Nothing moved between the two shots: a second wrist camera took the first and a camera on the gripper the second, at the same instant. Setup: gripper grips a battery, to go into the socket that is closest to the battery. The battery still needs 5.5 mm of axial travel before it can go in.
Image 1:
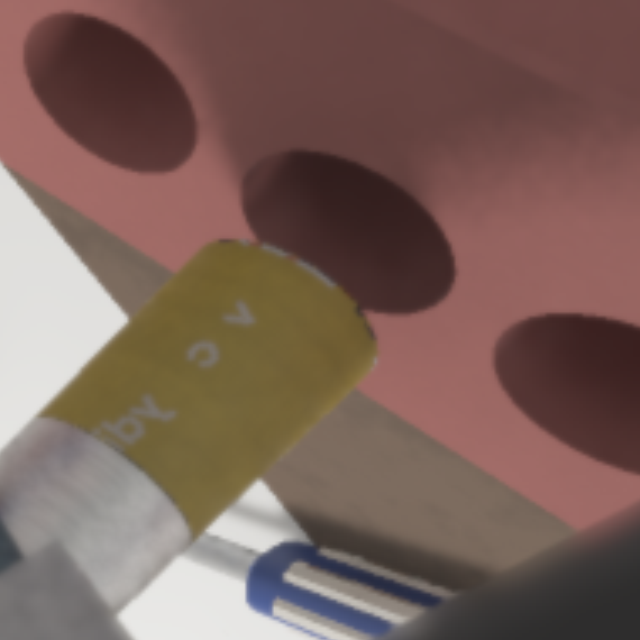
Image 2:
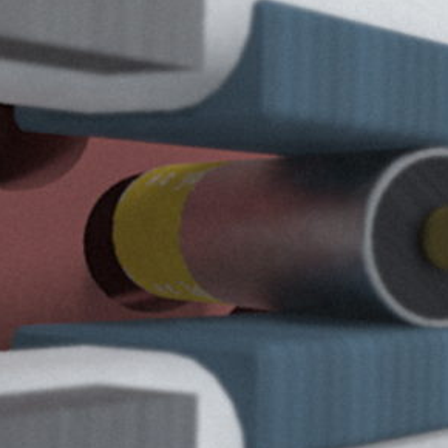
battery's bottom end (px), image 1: (285, 307)
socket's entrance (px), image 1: (341, 235)
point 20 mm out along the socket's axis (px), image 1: (128, 447)
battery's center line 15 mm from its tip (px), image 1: (126, 464)
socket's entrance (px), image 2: (154, 242)
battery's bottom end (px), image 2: (177, 231)
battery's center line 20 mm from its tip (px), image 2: (264, 233)
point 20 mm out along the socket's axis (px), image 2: (232, 248)
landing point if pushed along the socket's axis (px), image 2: (158, 230)
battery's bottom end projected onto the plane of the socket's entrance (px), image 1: (343, 248)
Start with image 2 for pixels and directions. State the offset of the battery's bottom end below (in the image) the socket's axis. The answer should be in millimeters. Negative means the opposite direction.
-1.4
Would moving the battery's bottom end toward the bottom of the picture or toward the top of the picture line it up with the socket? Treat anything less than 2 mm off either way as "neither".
neither
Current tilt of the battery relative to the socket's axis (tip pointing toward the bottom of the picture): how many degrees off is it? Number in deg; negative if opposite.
1
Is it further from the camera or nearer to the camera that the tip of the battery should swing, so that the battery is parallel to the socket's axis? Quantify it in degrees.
further, 1°
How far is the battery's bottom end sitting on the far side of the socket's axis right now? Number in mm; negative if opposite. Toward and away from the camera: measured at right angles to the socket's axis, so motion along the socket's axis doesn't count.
0.3
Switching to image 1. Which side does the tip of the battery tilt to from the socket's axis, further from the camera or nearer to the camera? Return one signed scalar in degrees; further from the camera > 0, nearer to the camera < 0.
-1
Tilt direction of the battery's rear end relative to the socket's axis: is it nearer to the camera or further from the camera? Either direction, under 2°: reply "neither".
neither
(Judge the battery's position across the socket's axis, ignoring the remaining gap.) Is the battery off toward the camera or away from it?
away
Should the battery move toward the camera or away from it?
toward
